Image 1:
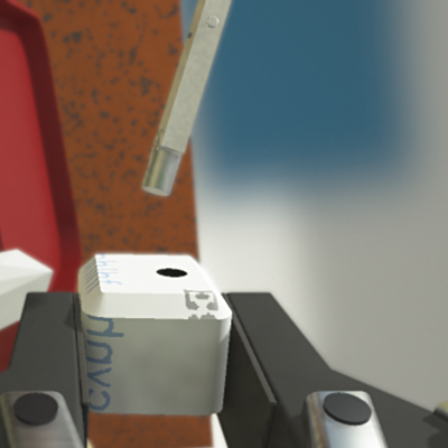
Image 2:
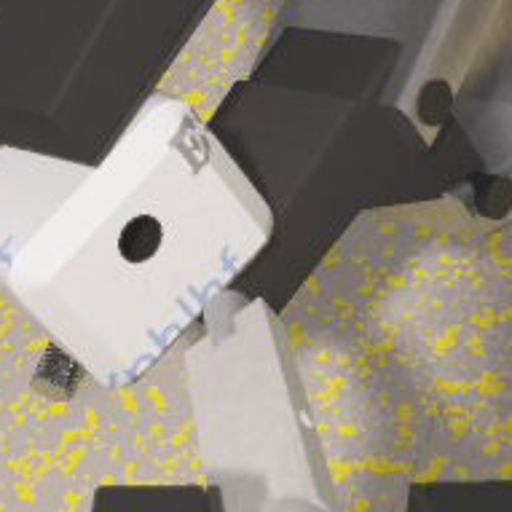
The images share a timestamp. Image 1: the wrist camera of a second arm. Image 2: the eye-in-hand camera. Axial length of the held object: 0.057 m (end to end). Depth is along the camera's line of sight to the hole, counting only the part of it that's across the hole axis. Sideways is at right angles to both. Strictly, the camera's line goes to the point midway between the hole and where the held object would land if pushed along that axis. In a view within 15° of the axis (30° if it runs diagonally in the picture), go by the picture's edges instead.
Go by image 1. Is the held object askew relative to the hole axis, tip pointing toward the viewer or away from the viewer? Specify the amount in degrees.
24 degrees toward

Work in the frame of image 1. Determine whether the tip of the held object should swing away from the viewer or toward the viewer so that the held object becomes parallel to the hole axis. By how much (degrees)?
24 degrees away

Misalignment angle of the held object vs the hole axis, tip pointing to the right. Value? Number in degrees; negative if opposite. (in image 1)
-13

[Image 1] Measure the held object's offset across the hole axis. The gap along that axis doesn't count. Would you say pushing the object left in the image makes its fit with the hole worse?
Yes

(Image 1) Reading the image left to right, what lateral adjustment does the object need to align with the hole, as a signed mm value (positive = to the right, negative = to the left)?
+2.9 mm
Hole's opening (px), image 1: [171, 272]
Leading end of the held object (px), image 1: [155, 191]
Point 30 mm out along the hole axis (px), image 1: [187, 46]
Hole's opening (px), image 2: [140, 239]
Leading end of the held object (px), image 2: [227, 311]
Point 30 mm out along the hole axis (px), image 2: [353, 379]
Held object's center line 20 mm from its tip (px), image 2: [255, 430]
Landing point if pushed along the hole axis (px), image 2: [155, 262]
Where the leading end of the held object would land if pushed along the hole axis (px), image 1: [150, 271]
